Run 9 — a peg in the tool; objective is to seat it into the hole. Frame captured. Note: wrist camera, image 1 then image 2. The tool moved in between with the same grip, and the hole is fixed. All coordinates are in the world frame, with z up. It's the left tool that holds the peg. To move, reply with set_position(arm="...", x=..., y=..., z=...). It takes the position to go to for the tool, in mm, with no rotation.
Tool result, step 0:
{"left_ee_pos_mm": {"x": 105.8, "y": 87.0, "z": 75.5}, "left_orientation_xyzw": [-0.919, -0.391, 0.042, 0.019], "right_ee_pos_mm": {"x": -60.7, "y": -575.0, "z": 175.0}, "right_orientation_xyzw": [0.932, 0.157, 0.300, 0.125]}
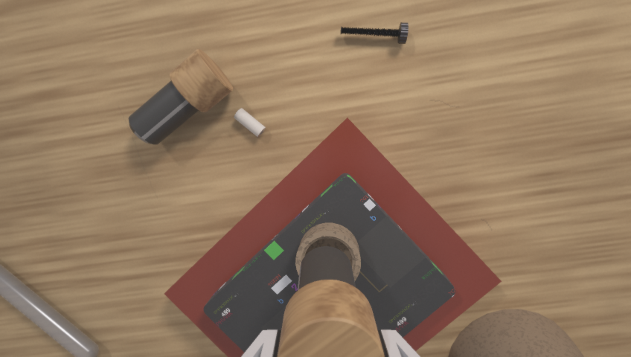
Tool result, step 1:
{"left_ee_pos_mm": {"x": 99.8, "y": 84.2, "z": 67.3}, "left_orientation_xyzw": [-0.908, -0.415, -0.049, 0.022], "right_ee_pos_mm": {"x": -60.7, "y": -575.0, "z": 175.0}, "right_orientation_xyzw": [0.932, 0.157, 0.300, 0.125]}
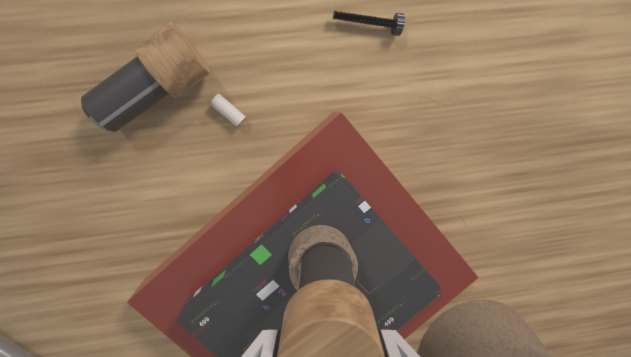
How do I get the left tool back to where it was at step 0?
set_position(arm="left", x=105.8, y=87.0, z=75.5)

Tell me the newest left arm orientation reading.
[-0.908, -0.415, -0.049, 0.022]

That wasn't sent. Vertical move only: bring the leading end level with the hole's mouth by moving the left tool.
set_position(arm="left", x=99.8, y=84.2, z=60.6)

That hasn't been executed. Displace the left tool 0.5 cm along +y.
set_position(arm="left", x=99.8, y=89.2, z=67.3)
